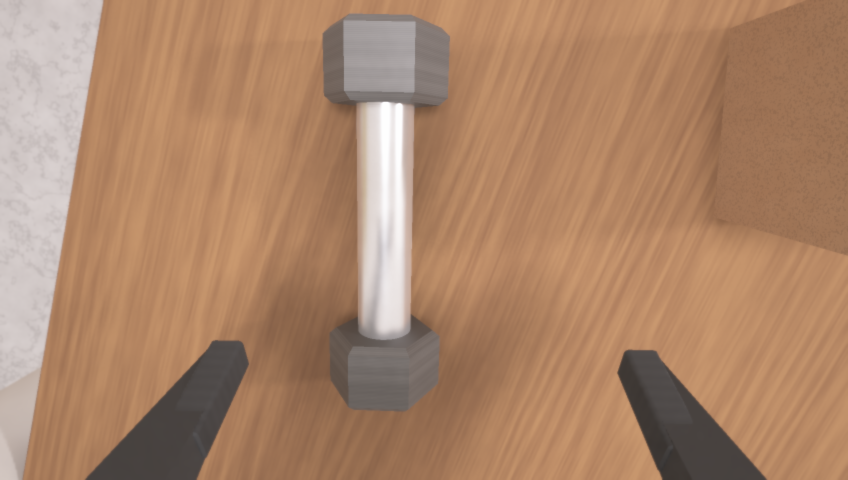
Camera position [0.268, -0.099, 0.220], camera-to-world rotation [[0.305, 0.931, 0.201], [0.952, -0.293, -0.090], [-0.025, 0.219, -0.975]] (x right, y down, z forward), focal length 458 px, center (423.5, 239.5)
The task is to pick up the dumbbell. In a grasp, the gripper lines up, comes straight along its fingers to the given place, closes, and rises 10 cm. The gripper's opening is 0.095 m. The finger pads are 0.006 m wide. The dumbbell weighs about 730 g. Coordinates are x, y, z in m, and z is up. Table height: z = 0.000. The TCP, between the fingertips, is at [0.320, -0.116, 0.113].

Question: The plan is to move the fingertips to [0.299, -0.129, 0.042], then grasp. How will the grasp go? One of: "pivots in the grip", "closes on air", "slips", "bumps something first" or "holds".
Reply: closes on air
